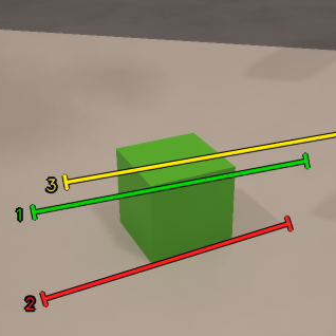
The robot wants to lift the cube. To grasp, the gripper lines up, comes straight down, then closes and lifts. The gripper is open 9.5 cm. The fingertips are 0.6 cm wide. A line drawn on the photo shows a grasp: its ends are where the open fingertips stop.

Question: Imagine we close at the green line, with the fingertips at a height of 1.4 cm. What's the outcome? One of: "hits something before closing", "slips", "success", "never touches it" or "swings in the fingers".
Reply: success
